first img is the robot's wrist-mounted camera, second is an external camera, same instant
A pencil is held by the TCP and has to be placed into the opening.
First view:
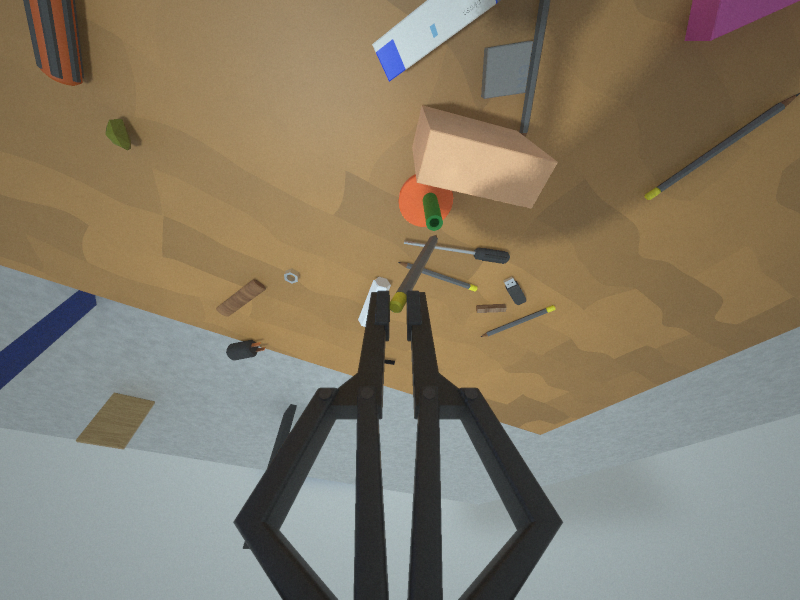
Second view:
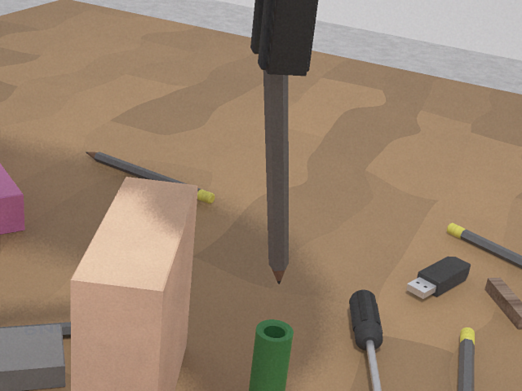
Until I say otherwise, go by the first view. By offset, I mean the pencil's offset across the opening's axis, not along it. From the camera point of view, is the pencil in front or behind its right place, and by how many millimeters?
In front, 1 mm

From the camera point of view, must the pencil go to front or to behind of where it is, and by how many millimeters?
To behind, 1 mm

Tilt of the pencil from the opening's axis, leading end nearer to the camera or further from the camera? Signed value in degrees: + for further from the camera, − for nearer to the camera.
14

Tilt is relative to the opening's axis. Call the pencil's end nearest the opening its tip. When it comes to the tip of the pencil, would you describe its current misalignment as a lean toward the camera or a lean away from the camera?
Away

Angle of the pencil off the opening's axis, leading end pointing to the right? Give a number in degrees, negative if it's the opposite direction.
14

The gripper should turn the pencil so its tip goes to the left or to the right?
So the tip goes to the left.

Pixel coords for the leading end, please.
[436, 235]

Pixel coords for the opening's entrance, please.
[434, 223]

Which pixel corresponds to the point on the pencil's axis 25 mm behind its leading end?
[430, 246]

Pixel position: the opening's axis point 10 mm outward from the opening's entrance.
[435, 228]

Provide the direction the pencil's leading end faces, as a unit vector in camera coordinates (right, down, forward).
[0.30, -0.53, 0.79]

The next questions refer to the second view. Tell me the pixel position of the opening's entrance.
[274, 330]

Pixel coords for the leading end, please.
[279, 283]

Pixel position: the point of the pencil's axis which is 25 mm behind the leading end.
[278, 239]

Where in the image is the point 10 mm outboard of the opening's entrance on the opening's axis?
[277, 309]

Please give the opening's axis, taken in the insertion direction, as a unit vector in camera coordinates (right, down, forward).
[-0.10, 0.89, 0.44]

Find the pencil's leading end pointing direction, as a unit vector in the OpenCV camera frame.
[0.03, 0.71, 0.70]

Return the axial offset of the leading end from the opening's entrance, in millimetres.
22 mm

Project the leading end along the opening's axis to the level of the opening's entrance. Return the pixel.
[272, 331]

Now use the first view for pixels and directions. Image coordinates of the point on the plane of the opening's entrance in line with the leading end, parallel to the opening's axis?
[433, 222]
